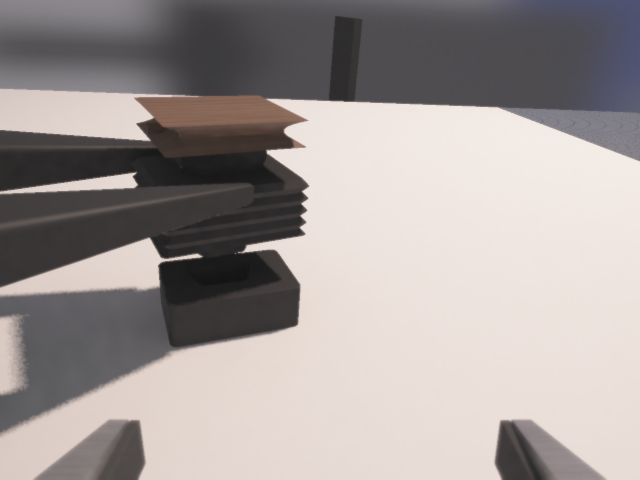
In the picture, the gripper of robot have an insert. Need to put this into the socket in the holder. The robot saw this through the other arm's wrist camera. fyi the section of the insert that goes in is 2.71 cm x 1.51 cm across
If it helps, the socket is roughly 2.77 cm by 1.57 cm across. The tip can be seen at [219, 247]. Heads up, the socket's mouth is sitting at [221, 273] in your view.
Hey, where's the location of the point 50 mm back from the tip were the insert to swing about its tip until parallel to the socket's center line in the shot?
[217, 128]
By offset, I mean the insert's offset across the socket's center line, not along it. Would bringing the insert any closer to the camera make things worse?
No
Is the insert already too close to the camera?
No
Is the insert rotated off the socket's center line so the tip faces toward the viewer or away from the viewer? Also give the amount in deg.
away, 1 degree
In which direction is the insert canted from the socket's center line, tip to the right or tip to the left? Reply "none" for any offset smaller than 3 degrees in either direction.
none
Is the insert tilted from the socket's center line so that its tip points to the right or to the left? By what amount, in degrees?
left, 1 degree
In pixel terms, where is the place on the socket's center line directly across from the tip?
[220, 256]
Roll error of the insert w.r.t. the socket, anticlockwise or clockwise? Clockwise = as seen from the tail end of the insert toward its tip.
anticlockwise
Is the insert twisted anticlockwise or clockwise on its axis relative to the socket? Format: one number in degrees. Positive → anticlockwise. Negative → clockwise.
8
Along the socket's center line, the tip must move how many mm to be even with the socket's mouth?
7.9 mm
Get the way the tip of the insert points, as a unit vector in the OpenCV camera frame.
[-0.09, 0.89, 0.44]
